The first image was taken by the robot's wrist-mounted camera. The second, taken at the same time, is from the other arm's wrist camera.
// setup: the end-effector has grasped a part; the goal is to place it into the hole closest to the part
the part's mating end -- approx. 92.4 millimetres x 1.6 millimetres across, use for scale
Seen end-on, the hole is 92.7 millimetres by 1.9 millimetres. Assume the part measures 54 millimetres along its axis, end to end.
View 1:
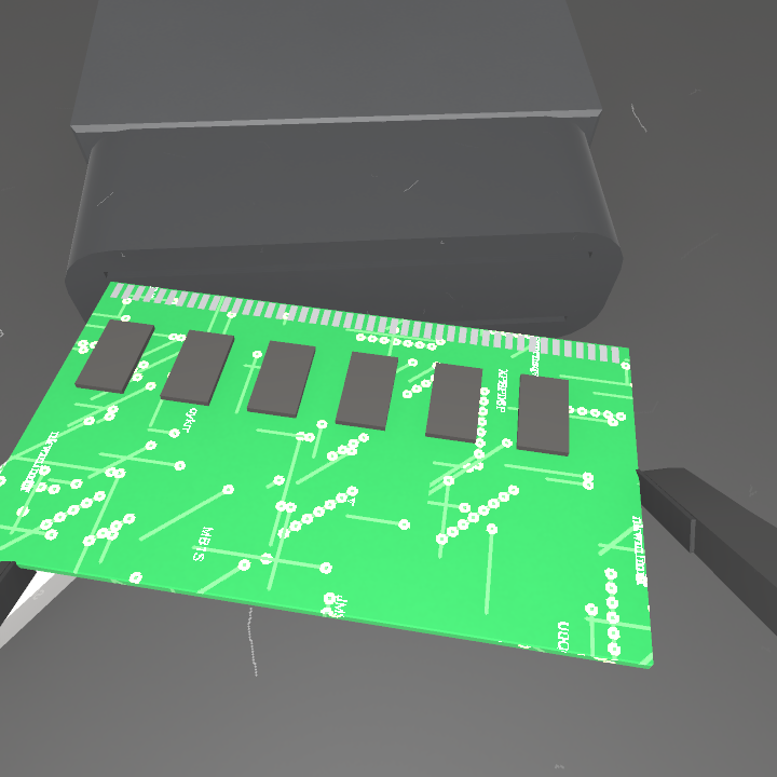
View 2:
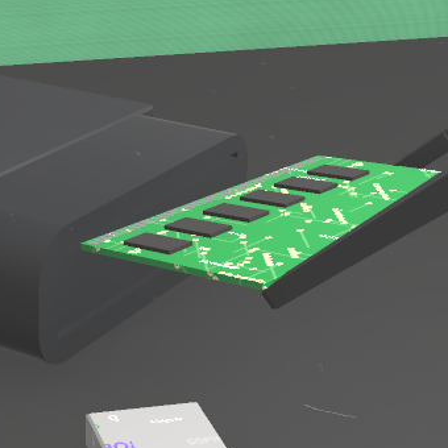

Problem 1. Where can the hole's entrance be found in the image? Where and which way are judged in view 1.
[352, 265]
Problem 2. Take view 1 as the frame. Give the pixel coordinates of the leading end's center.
[362, 316]
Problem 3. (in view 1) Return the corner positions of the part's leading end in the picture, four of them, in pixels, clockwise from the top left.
[123, 282], [615, 345], [612, 351], [125, 288]
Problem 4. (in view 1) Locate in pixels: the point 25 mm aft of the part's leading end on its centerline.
[335, 430]
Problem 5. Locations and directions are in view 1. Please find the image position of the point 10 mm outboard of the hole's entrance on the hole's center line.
[355, 307]
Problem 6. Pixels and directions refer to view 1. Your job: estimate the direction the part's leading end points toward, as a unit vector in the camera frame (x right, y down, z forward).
[0.15, -0.77, 0.62]
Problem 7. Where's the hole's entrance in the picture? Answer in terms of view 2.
[158, 199]
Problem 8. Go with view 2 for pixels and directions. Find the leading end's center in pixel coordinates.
[209, 198]
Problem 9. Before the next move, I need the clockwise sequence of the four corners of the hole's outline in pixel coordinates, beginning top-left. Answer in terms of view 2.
[64, 248], [234, 152], [234, 159], [64, 256]
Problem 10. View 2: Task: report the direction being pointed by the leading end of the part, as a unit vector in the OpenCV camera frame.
[-0.72, -0.17, 0.67]
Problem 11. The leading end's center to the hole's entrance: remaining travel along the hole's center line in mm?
14 mm
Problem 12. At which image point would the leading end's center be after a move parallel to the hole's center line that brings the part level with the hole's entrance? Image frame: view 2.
[160, 187]
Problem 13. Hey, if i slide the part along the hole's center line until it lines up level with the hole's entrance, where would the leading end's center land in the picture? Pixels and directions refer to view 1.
[358, 254]
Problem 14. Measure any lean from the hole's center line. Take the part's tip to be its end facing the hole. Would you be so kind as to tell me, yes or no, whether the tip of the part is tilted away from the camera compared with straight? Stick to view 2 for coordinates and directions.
Yes
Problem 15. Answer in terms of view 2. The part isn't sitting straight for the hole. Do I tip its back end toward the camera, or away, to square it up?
Away
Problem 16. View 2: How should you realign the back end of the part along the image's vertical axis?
Tilt it down
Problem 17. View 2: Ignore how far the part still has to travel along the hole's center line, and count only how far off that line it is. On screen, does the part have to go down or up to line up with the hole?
Down
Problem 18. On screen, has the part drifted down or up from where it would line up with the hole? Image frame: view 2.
Up
